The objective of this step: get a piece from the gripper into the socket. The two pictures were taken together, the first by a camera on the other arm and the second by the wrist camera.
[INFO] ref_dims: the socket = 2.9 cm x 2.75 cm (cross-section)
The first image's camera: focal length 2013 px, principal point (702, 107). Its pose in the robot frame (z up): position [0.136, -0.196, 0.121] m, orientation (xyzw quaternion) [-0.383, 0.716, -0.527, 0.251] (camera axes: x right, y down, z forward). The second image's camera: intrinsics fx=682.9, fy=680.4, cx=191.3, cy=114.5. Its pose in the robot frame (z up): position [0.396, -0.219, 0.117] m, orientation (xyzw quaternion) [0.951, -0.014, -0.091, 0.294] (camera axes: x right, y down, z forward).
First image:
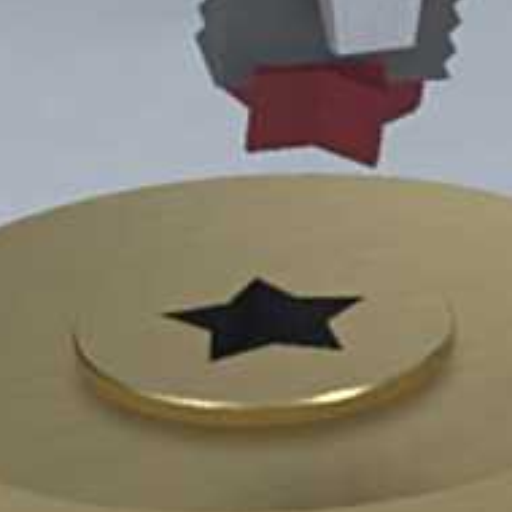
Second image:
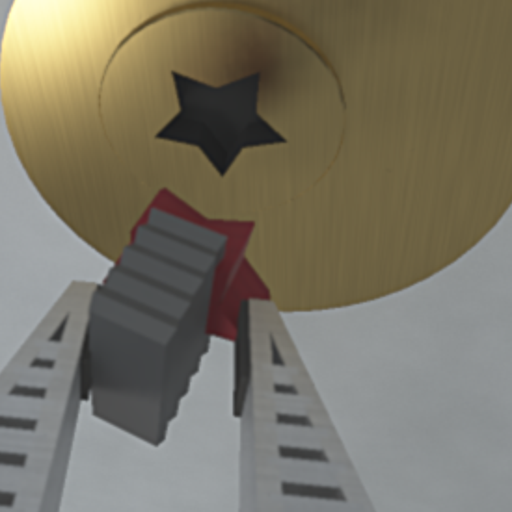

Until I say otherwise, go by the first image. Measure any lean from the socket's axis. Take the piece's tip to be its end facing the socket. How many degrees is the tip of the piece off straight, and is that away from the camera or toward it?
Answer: 13°, away from the camera
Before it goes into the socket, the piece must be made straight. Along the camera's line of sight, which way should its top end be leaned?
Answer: Away from the camera
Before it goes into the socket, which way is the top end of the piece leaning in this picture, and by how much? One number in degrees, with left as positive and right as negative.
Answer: -7°
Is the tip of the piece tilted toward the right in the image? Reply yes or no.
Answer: no
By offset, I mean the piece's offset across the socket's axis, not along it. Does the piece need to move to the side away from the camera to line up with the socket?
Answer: No
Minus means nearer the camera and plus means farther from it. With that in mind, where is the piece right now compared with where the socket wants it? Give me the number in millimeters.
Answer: +3.9 mm
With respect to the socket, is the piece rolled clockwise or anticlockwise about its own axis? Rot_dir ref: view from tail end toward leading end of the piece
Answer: Clockwise
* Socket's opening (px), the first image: (267, 319)
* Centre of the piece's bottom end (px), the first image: (316, 116)
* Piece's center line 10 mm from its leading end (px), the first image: (324, 53)
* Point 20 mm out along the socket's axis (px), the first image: (263, 184)
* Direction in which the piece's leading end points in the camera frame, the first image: [-0.21, 0.84, 0.49]
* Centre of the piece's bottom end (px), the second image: (203, 247)
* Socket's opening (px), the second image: (218, 121)
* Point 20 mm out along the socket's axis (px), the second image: (204, 183)
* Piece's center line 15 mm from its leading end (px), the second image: (167, 310)
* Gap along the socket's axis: 28.3 mm
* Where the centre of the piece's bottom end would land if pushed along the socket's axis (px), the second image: (223, 152)
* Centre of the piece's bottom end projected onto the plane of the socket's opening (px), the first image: (319, 305)
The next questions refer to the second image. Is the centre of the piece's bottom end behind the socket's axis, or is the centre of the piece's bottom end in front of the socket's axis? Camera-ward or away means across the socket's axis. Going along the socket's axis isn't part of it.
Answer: Behind
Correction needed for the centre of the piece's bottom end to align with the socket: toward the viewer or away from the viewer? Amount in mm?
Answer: 7.8 mm toward
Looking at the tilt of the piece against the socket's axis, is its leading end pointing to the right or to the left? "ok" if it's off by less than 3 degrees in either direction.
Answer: Right
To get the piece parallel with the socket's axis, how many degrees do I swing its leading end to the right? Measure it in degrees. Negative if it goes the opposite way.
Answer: -14
